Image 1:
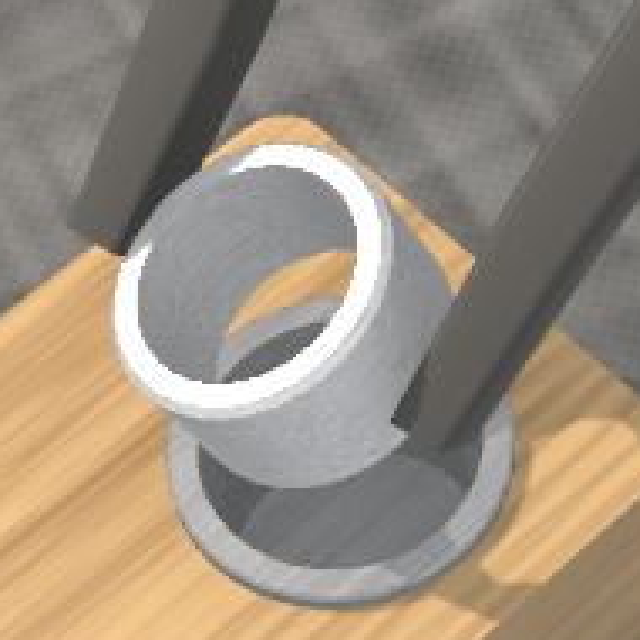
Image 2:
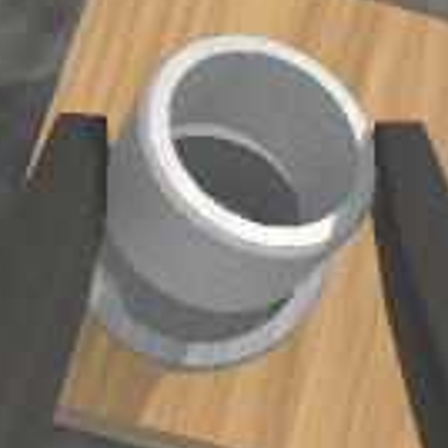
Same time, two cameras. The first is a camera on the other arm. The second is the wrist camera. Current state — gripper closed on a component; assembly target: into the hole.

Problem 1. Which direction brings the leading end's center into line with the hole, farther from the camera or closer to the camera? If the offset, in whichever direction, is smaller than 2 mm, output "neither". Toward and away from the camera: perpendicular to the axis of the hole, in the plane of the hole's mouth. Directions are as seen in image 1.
neither
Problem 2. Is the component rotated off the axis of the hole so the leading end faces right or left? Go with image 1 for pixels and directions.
right
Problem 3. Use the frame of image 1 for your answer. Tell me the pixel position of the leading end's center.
(320, 352)
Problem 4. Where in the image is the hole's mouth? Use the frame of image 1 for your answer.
(339, 441)
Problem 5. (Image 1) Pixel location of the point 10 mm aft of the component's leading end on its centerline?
(273, 303)
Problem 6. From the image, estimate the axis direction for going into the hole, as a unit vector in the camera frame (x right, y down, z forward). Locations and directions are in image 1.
[0.07, 0.49, 0.87]
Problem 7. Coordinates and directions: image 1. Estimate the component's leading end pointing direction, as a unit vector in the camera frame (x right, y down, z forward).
[0.39, 0.42, 0.82]
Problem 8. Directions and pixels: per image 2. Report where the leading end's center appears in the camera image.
(215, 202)
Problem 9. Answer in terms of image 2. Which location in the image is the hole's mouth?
(202, 236)
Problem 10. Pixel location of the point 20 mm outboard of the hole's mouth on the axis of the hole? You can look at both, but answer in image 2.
(216, 194)
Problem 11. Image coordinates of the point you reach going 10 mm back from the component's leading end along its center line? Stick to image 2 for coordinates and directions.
(246, 161)
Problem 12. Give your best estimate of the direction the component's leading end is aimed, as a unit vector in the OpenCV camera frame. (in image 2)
[-0.38, 0.46, 0.80]
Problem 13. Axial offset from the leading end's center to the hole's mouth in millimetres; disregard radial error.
16.5 mm
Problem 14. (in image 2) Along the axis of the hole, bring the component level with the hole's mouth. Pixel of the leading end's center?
(203, 236)
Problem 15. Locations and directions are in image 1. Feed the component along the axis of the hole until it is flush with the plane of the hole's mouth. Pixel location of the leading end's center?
(337, 440)
